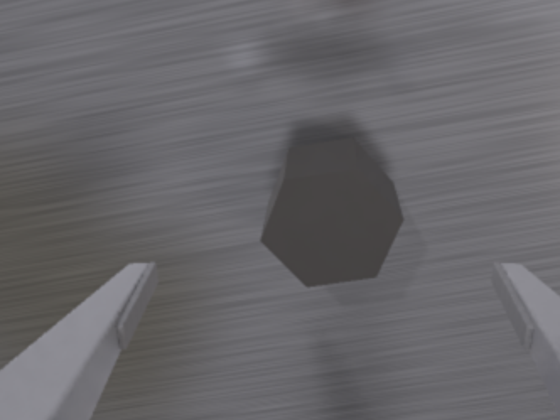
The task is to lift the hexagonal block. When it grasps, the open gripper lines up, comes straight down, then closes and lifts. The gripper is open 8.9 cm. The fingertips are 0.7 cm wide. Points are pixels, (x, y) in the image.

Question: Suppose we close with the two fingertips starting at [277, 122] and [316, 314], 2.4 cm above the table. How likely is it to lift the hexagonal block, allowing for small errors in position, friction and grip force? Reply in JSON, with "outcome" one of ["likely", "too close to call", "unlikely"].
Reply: {"outcome": "likely"}
